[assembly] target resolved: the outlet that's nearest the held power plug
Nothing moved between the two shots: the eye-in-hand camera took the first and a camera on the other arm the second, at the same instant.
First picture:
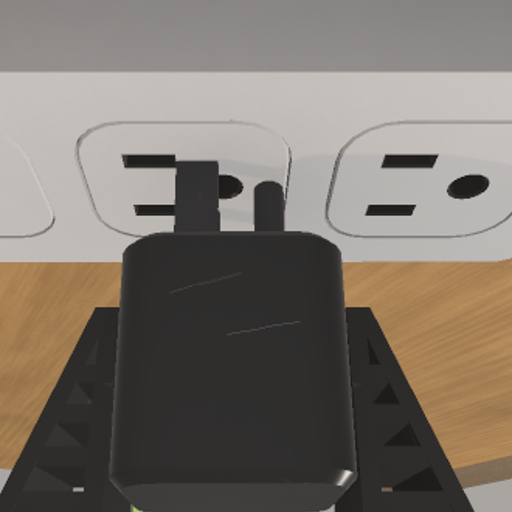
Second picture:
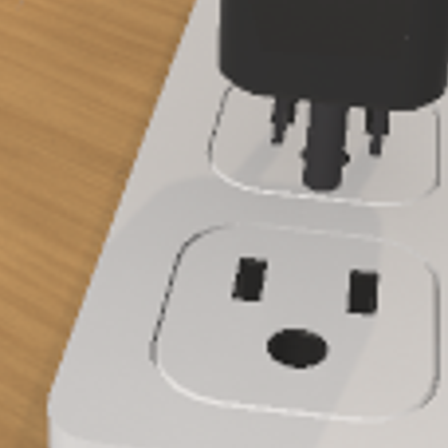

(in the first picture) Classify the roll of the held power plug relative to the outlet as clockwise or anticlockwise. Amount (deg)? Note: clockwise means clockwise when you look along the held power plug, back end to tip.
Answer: 0°

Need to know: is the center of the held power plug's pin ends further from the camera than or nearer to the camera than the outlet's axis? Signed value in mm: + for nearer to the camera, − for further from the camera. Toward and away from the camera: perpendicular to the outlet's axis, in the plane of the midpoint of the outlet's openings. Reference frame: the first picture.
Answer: 0.4
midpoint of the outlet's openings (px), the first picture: x=186, y=187
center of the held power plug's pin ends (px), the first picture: x=231, y=188
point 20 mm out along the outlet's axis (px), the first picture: x=183, y=299
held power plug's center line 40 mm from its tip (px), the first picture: x=232, y=430
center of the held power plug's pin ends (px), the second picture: x=324, y=160
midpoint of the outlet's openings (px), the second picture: x=328, y=133
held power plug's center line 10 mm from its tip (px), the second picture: x=331, y=91
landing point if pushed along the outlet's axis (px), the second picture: x=324, y=161
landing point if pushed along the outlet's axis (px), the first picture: x=231, y=187
